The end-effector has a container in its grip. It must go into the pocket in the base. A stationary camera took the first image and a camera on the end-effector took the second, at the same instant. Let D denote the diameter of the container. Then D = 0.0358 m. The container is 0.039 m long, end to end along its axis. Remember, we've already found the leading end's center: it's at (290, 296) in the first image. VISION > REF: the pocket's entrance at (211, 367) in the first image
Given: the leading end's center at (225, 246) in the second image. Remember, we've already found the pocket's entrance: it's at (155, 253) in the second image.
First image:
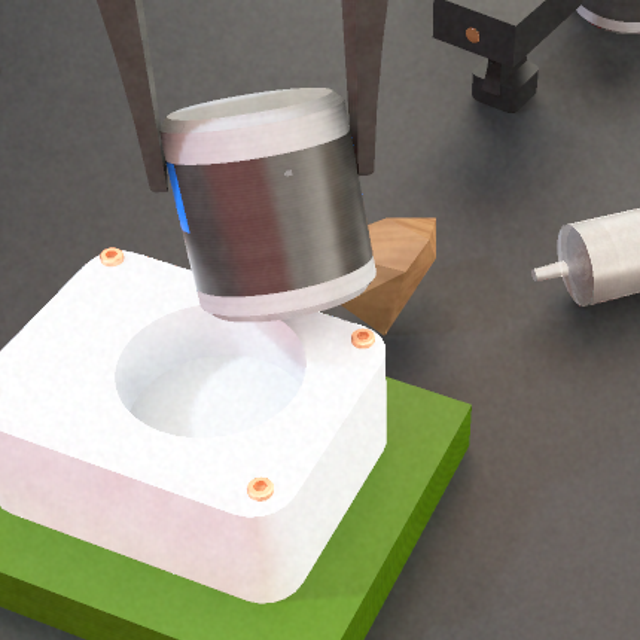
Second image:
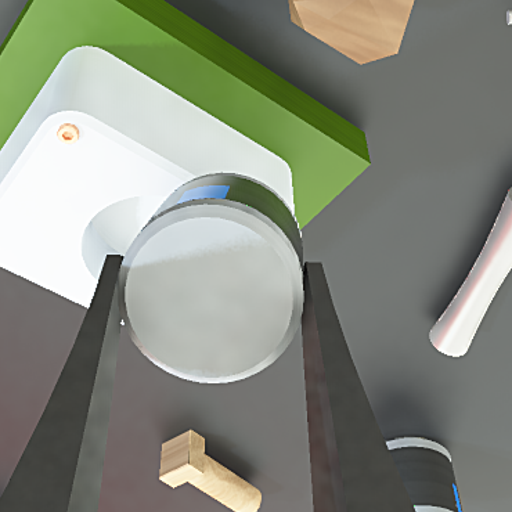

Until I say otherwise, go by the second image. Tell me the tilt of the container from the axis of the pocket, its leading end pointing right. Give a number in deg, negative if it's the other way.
6.3
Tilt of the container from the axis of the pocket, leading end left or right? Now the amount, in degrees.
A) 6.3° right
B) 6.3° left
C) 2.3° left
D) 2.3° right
A
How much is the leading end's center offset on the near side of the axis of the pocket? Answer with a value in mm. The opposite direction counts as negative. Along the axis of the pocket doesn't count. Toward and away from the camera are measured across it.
10.7
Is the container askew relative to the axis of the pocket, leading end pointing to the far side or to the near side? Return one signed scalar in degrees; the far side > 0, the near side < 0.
27.7
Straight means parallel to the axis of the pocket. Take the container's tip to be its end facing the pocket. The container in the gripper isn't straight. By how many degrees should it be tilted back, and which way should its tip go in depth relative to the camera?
27.7°, tip toward the camera
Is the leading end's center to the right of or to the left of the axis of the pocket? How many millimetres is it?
right, 16.8 mm
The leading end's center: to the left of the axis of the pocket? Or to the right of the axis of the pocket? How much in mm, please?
right, 16.8 mm
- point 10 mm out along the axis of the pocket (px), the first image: (206, 331)
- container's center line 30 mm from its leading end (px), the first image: (260, 151)
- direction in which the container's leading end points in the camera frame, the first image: [0.13, 0.93, 0.34]
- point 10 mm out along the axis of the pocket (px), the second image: (152, 281)
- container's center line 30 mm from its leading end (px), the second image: (213, 284)
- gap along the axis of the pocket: 7.7 mm
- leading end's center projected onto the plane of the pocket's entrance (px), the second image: (225, 225)
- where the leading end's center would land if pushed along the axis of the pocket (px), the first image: (293, 323)
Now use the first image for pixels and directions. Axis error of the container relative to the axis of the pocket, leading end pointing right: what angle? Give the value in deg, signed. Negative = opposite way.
5.5
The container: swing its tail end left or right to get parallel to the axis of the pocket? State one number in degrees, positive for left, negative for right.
-5.5
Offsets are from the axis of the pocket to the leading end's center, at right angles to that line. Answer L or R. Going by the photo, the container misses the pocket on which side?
R
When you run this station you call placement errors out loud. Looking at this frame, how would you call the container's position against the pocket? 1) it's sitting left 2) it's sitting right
2
